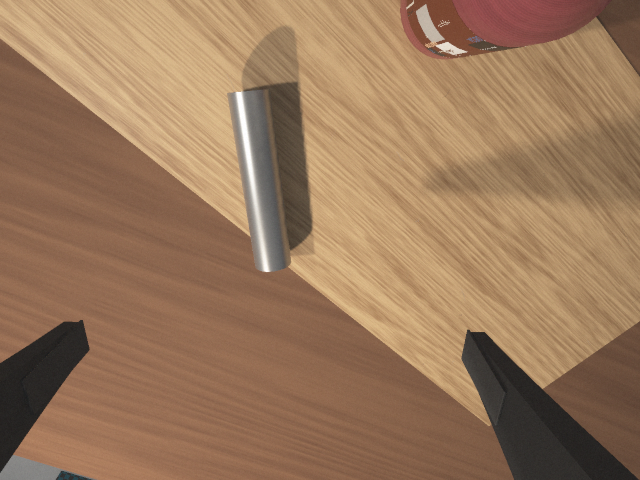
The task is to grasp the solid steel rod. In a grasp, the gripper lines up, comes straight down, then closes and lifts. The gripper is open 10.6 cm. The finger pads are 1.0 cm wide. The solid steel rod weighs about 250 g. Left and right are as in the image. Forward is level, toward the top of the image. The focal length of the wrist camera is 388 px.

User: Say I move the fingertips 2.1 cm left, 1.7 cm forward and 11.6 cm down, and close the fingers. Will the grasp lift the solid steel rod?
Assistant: Yes

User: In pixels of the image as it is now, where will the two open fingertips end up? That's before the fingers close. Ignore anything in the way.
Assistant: [159, 180] and [355, 185]

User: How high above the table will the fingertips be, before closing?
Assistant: 0.9 cm
